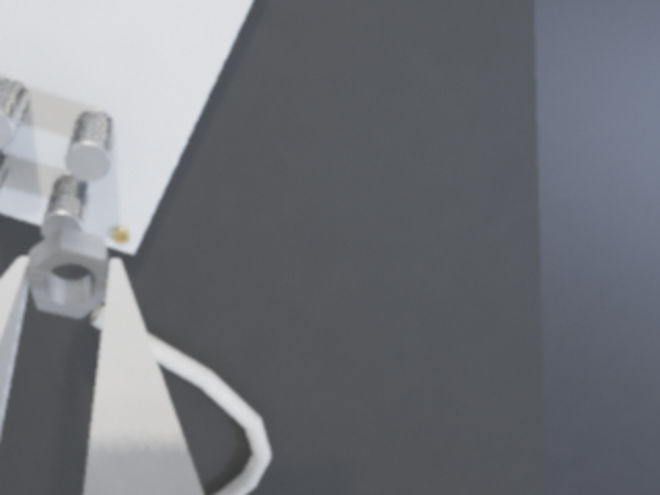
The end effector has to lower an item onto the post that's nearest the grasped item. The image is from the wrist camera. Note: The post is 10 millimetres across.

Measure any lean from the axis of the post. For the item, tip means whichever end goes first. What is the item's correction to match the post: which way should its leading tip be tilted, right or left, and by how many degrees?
Right, 5.0 degrees
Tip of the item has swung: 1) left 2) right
1
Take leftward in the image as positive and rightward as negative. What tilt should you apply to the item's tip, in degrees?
-5.0°
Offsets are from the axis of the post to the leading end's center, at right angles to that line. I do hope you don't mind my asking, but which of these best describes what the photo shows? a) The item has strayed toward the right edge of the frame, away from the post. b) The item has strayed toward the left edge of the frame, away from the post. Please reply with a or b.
a
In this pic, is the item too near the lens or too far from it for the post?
Too far
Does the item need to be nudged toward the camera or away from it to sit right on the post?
Toward it
